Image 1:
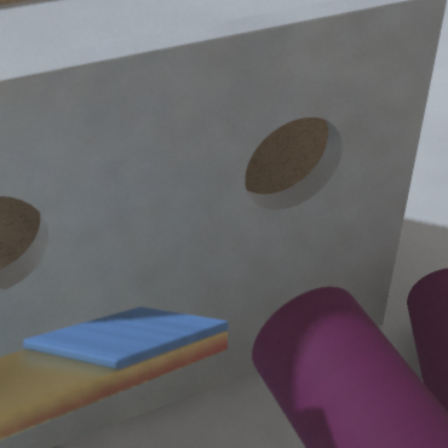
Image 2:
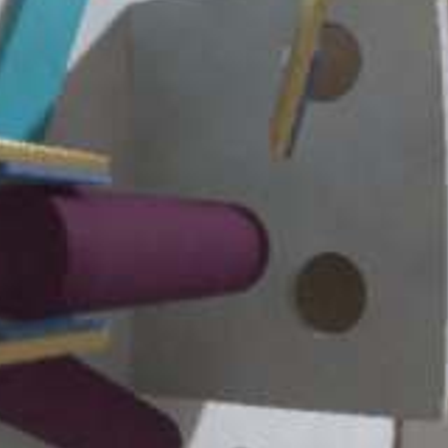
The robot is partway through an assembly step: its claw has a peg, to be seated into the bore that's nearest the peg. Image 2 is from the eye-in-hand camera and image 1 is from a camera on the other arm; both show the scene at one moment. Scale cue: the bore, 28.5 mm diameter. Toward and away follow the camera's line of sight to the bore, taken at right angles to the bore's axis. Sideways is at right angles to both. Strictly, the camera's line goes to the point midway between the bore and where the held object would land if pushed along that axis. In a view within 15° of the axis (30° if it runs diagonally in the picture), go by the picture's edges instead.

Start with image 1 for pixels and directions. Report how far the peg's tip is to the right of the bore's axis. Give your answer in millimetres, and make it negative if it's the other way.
-23.3
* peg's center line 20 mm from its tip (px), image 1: [352, 399]
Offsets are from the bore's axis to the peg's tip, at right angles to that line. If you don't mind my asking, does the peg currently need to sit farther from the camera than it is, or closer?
closer
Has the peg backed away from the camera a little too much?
Yes
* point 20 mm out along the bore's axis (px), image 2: [305, 297]
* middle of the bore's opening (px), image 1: [294, 164]
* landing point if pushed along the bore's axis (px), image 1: [237, 238]
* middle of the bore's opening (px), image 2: [326, 294]
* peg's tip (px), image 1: [305, 333]
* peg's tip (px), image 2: [228, 248]
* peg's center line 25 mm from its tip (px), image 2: [188, 249]
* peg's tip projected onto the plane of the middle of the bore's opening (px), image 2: [272, 248]
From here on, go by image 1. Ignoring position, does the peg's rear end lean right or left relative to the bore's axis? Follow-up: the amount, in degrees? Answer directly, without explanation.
0°
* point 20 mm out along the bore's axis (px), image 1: [335, 211]
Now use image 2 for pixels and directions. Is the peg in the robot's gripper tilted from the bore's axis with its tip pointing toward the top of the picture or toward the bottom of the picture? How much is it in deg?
0°
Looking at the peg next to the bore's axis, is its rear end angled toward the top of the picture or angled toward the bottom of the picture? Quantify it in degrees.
0°
